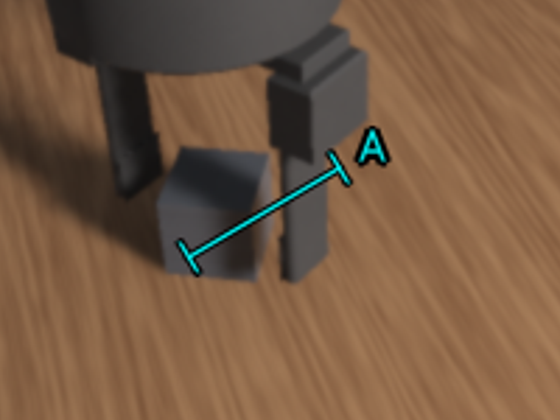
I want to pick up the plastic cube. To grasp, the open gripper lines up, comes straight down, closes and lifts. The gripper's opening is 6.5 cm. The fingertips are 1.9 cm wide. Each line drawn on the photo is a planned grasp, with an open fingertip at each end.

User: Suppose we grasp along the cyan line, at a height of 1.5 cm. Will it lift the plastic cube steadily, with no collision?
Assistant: No
